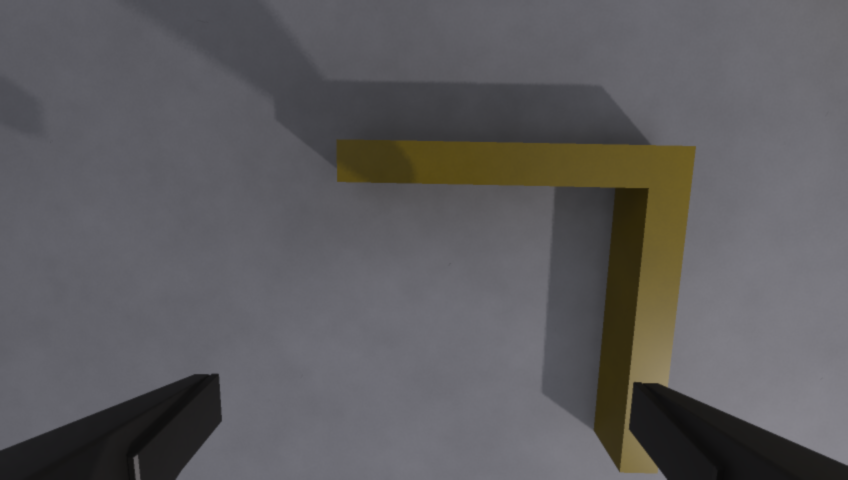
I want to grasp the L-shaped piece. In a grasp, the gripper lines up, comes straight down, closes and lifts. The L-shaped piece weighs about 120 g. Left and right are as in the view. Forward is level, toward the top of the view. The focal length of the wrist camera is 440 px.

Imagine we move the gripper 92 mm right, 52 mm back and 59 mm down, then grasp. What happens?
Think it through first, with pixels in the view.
Open fingertips: [516, 441] and [780, 447]
Their height above the table: 35 mm
Way in: clear.
Between the pads: nothing. They close 4 mm short of it.
Answer: The fingers miss it, and close on air.

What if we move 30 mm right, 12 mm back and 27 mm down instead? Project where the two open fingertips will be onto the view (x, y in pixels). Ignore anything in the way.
[351, 389] and [682, 396]

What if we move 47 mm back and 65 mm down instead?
[300, 420] and [554, 425]
